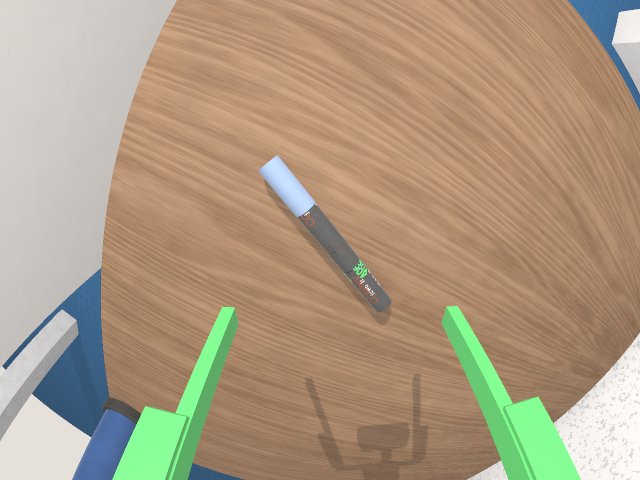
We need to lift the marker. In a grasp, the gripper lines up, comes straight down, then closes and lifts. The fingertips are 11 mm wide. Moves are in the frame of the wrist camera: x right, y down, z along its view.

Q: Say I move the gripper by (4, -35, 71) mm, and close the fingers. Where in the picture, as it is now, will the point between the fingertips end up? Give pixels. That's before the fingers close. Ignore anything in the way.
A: (340, 242)

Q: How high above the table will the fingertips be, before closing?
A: 5 mm

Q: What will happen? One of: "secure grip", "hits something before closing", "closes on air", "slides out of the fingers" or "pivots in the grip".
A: secure grip

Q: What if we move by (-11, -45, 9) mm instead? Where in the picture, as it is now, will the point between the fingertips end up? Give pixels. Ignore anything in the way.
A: (320, 222)

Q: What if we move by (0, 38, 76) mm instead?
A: (334, 338)
